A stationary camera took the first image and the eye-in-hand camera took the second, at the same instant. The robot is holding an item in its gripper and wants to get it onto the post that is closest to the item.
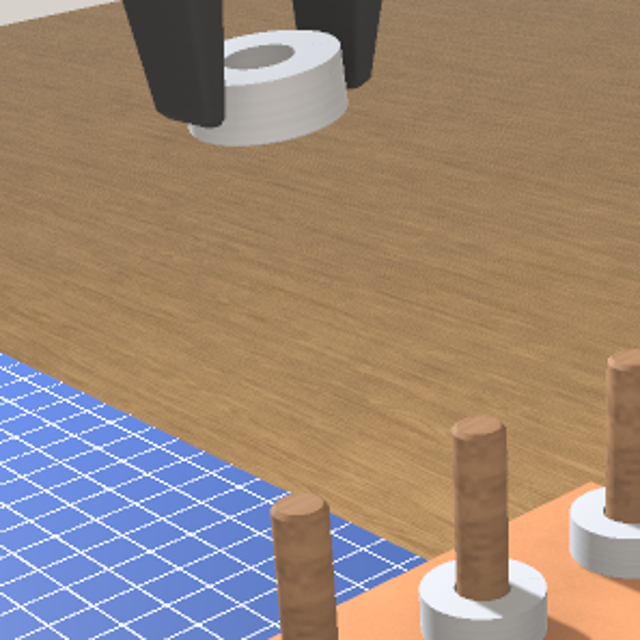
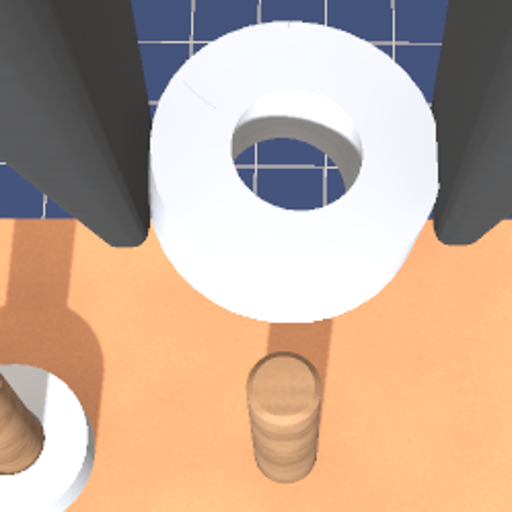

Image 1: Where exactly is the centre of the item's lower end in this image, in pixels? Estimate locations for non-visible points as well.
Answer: (268, 116)
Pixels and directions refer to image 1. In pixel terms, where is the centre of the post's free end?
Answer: (299, 504)
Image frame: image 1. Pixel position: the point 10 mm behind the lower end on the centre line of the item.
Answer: (260, 63)
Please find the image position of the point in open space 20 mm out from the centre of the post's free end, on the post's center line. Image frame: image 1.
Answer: (292, 416)
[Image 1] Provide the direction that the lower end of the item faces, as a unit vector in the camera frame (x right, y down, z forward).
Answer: [0.15, 0.84, 0.53]
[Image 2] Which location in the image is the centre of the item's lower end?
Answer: (284, 193)
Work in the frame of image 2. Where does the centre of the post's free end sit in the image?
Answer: (283, 386)
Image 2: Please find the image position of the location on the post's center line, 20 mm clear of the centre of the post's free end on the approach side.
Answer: (282, 352)
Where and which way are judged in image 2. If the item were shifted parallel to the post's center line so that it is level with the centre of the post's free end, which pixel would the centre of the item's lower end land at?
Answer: (288, 381)
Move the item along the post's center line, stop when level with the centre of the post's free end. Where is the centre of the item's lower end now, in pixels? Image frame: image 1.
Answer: (299, 506)
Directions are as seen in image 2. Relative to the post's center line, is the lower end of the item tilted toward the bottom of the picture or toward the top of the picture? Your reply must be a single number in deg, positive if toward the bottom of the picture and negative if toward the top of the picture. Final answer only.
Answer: 1
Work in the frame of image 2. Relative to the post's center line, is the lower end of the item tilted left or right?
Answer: left
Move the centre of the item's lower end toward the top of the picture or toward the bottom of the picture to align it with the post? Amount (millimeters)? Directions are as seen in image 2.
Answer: down, 1 mm
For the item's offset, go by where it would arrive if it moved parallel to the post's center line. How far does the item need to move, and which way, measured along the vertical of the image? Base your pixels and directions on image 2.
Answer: 1 mm toward the bottom
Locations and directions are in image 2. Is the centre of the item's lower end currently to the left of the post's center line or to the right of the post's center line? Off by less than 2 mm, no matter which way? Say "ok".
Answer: ok
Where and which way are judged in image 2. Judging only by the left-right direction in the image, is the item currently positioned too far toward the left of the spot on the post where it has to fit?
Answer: No
